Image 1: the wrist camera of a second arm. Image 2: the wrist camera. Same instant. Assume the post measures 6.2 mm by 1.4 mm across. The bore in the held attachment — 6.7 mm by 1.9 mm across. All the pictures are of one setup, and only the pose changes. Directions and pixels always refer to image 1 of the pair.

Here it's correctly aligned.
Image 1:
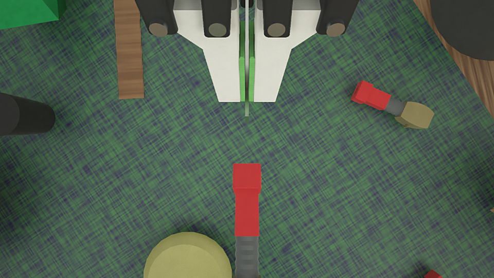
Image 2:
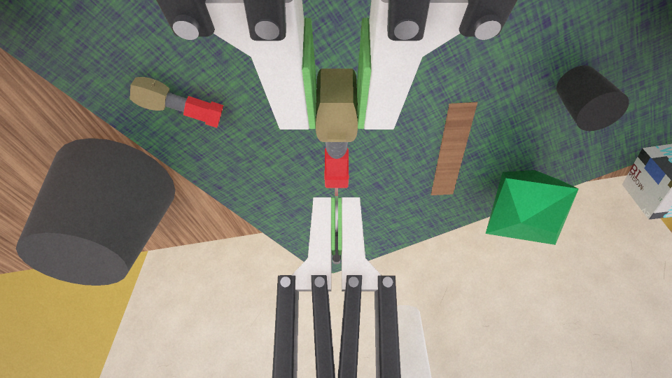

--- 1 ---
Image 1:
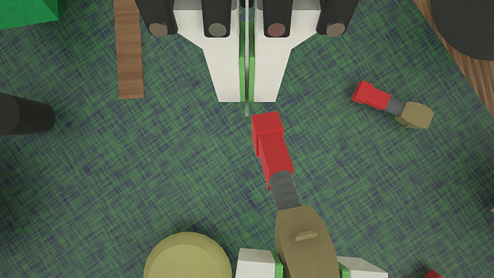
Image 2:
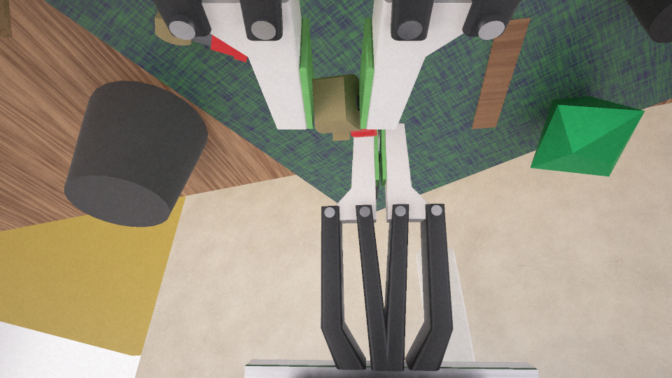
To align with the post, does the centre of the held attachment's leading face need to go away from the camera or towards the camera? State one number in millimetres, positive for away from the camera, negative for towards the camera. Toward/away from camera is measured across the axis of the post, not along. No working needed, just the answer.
3.6
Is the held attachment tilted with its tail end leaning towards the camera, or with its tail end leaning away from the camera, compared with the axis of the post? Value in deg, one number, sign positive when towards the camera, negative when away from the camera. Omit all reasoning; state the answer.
18.8
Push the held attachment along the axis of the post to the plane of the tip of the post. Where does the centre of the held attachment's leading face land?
(263, 115)

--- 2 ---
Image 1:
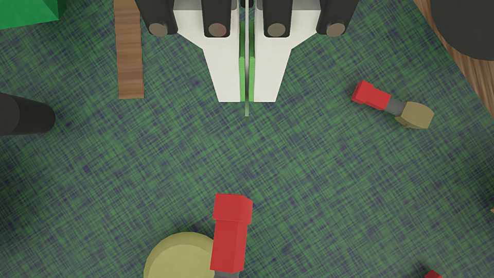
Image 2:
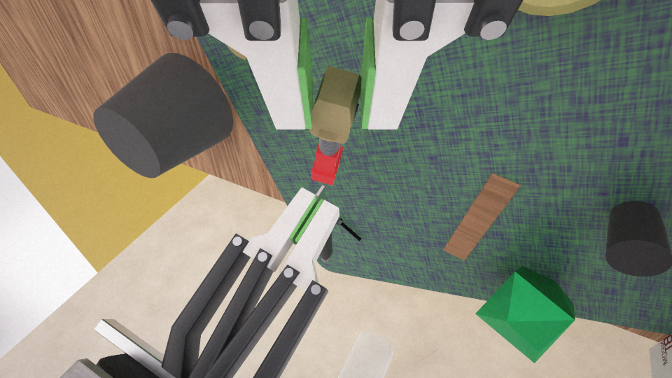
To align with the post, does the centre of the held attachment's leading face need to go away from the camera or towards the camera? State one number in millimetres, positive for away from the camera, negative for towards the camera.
-0.5
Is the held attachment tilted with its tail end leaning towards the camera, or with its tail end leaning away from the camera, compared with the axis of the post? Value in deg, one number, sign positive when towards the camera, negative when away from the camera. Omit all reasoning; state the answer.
-0.3
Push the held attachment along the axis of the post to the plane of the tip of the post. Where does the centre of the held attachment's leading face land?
(236, 120)

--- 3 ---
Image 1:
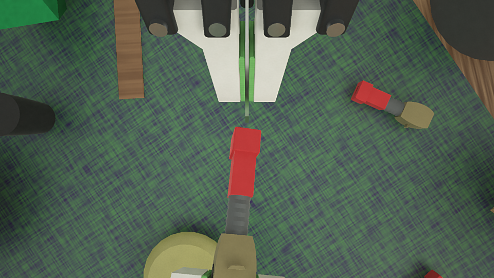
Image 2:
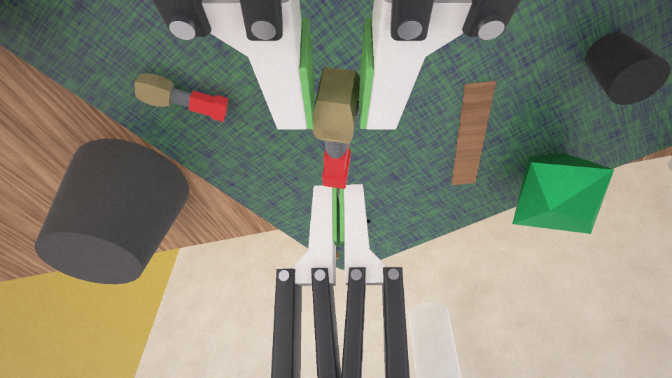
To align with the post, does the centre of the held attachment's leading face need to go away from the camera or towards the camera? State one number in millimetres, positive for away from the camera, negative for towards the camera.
1.0
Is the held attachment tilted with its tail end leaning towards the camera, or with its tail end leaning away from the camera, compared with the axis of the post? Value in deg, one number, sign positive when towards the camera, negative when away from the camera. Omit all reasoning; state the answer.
-0.1
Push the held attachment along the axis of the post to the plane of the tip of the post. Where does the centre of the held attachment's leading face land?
(245, 118)
